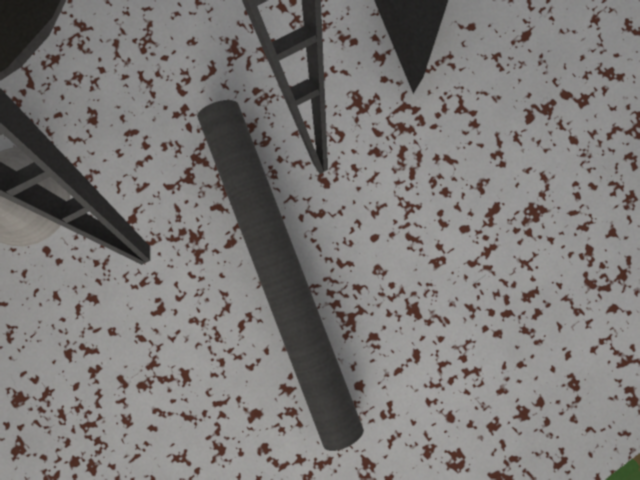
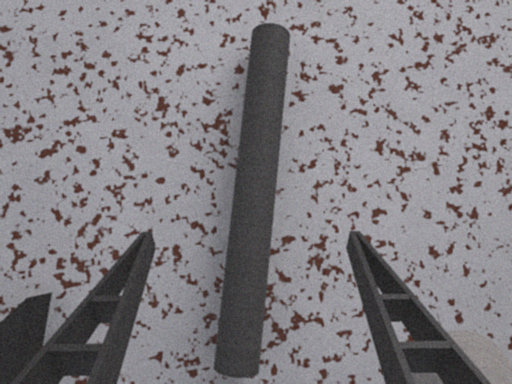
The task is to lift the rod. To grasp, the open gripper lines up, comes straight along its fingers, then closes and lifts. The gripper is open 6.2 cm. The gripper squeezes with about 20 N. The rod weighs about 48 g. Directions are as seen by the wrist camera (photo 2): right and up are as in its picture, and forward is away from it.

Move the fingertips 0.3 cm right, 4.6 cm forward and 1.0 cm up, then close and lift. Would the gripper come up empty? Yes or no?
Yes
